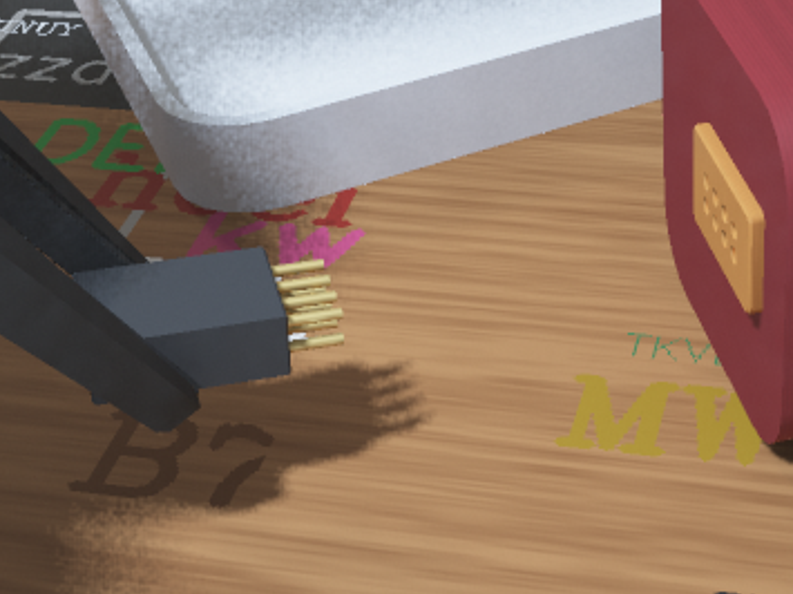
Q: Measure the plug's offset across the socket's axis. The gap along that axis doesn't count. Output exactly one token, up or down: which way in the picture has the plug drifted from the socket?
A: down
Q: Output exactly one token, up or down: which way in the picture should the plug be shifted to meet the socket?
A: up
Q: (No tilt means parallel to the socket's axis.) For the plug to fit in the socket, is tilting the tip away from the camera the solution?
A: No
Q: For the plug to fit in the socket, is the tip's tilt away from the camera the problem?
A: Yes
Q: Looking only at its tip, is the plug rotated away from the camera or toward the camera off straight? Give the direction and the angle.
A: Away from the camera, 6.0°
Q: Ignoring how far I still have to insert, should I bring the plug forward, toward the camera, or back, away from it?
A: I should bring it forward.
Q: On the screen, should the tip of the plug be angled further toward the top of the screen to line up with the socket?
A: Yes
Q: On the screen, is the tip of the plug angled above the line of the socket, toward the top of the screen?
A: No
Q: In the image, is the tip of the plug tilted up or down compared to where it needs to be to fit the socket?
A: down
